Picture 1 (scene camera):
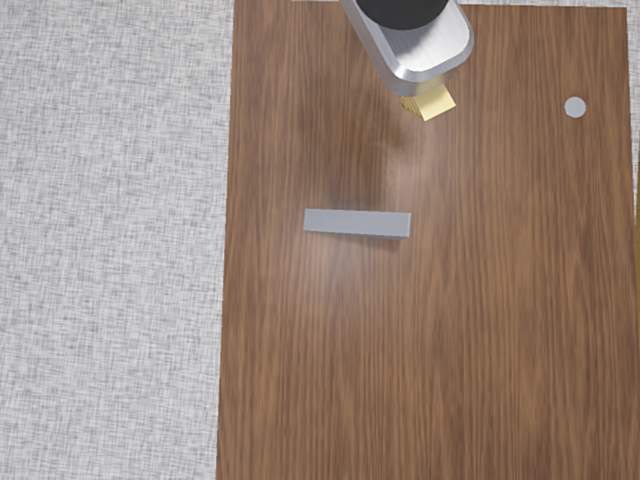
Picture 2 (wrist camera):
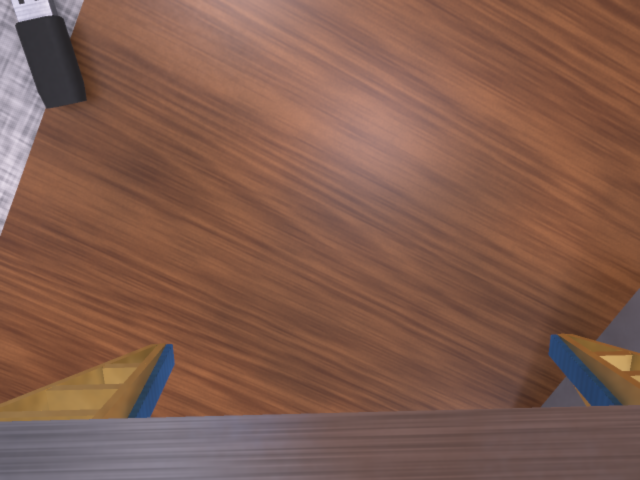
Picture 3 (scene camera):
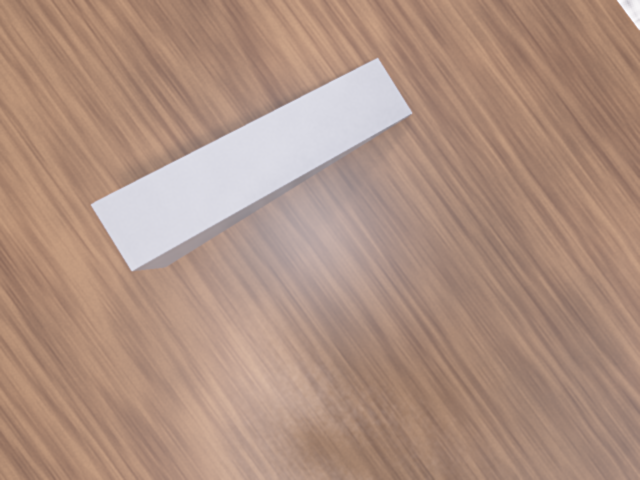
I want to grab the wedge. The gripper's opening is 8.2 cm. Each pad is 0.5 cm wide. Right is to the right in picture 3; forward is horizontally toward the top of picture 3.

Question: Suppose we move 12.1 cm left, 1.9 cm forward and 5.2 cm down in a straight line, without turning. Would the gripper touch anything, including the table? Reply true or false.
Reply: false
